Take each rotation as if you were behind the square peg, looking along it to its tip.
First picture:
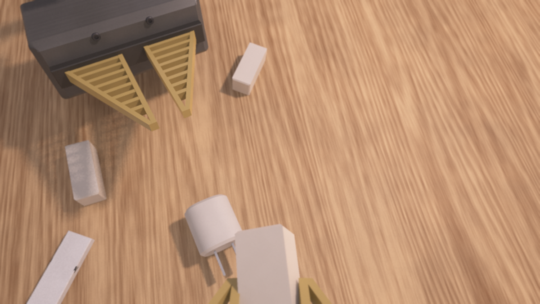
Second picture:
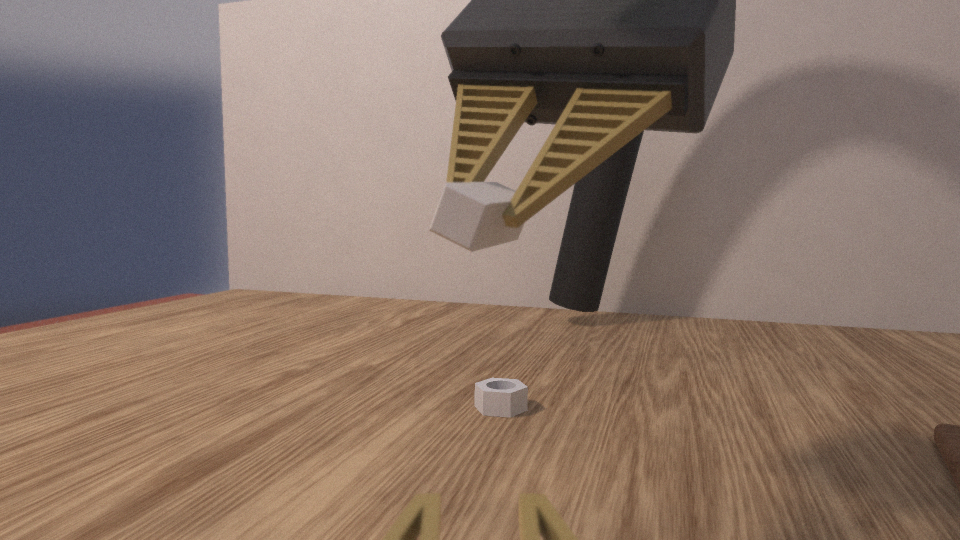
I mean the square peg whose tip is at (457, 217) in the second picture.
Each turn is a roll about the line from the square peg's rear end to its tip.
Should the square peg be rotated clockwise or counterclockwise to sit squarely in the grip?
clockwise
